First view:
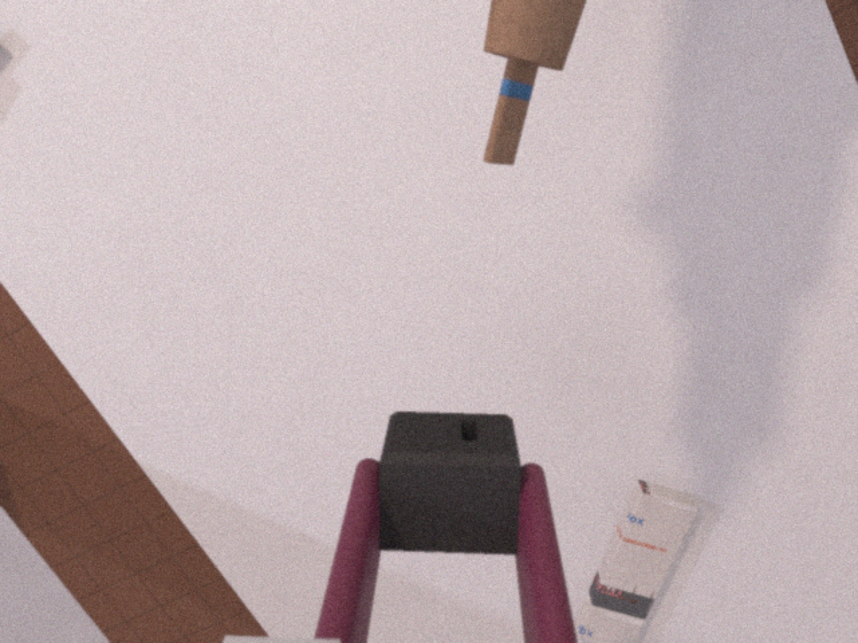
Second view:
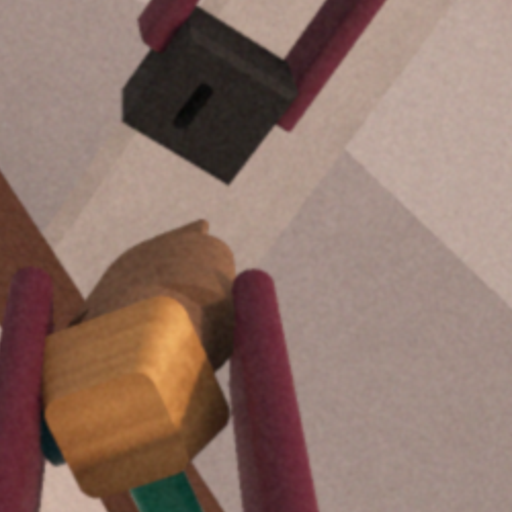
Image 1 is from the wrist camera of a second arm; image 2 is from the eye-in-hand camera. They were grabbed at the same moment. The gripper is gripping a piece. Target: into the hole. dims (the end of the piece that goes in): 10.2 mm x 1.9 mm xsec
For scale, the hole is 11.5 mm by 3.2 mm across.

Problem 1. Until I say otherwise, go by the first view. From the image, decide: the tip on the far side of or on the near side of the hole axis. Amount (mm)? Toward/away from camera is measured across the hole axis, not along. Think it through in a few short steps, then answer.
The first view: tip at (498, 163), hole at (468, 429)
The second view: tip at (179, 232), hole at (192, 107)
Let g be the gap along the axis, d the offset away from the first view's camera, and s the offset to the right in the first view
s ≈ 4.0 mm
In the first view it looks 49.5 mm out along the axis: 0.93 g + 0.37 d = 49.5
In the second view it looks -4.5 mm across the axis (right is positive): -0.68 d - 0.73 s = -4.5
Solving: g = 52.3 mm, d = 2.3 mm
So: 2.3 mm to the far side
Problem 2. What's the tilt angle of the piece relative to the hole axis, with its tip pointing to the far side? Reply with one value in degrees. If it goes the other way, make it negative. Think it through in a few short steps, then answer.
If it were straight, the piece would be seen about 87° from end-on
It's seen about 85° from end-on
Its rear end leans 87 - 85 = 2° to the near side, so its tip points to the far side
So: 2
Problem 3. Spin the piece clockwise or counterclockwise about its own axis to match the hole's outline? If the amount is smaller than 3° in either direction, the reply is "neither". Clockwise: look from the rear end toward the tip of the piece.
Counterclockwise
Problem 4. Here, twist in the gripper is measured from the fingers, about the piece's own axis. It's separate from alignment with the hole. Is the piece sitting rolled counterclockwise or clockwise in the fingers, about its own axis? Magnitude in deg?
25° counterclockwise
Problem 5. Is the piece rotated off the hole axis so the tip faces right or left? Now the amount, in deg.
12° left
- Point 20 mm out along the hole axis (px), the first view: (471, 333)
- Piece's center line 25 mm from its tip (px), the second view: (160, 293)
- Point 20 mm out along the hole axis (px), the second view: (197, 149)
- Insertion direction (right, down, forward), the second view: [0.02, -0.36, 0.93]
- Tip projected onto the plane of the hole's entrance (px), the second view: (169, 105)
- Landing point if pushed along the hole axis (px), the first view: (488, 426)
